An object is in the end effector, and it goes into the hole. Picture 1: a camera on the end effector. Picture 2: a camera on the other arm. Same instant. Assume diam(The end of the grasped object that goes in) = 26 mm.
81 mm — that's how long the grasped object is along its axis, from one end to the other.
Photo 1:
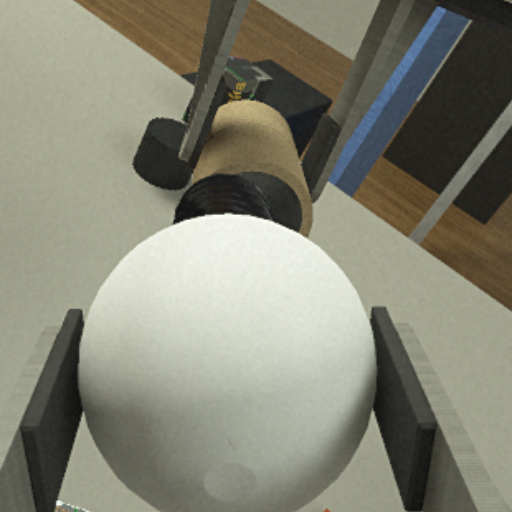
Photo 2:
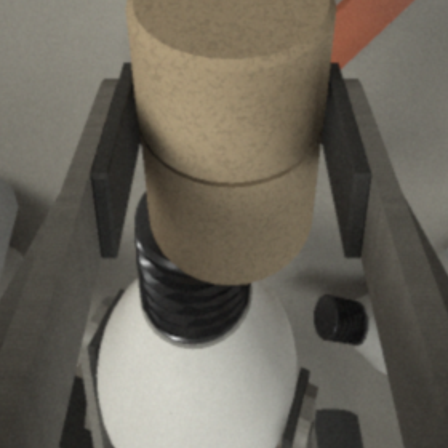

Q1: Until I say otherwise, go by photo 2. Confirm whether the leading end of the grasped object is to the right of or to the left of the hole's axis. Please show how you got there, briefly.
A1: Leading end at [194, 211], hole at [231, 202]
Gap along the axis ≈ 3.6 mm
Pushed straight in, it lands at [193, 200]
Its miss has a component of 37.3 px to the left
Scale that way ≈ 4.86 px/mm
Offset = 37.3 / 4.86 = 7.7 mm
=> left

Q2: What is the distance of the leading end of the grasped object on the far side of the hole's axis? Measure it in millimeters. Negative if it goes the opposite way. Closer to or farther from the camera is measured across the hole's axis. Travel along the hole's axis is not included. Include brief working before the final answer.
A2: Photo 2: leading end at [194, 211], hole at [231, 202]
Photo 1: leading end at [223, 216], hole at [251, 218]
Let g be the gap along the axis, d the offset away from photo 2's camera, and s the offset to the right in photo 2
s ≈ -7.7 mm
In photo 2 it looks 1.8 mm out along the axis: 0.58 g - 0.81 d - 0.04 s = 1.8
In photo 1 it looks -1.0 mm out along the axis: 0.49 g + 0.76 d + 0.43 s = -1.0
Solving: g = 3.6 mm, d = 0.7 mm
=> 0.7

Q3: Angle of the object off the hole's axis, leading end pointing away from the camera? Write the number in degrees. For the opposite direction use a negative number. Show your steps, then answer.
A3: Leading end at [194, 211]
50 mm back along its center line: [197, 347]
If it were straight, that would be at [200, 335]
The difference has a component of 11.5 px nearer to the camera
At about 4.36 px/mm, that's 11.5 / 4.36 = 2.6 mm
Its back end leans asin(2.6 / 50) = 3° that way, so its leading end points further from the camera
=> 3

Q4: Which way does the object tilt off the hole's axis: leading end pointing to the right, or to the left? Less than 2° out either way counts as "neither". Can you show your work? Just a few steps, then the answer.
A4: Leading end at [194, 211]
50 mm back along its center line: [197, 347]
If it were straight, that would be at [200, 335]
The difference has a component of 2.9 px to the left
At about 3.98 px/mm, that's 2.9 / 3.98 = 0.7 mm
Its back end leans asin(0.7 / 50) = 1° that way, so its leading end points to the right
=> neither
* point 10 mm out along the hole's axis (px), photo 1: [252, 237]
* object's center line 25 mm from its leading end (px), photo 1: [225, 265]
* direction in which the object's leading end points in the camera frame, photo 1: [-0.01, -0.38, 0.93]
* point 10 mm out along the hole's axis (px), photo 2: [231, 232]
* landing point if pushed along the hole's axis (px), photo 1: [223, 210]

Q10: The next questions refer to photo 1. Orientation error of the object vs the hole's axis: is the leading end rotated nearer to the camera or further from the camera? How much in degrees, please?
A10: 3° further

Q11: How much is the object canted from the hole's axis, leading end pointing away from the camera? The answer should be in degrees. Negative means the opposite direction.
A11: 3

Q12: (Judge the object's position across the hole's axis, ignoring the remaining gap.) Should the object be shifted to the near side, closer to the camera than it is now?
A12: No
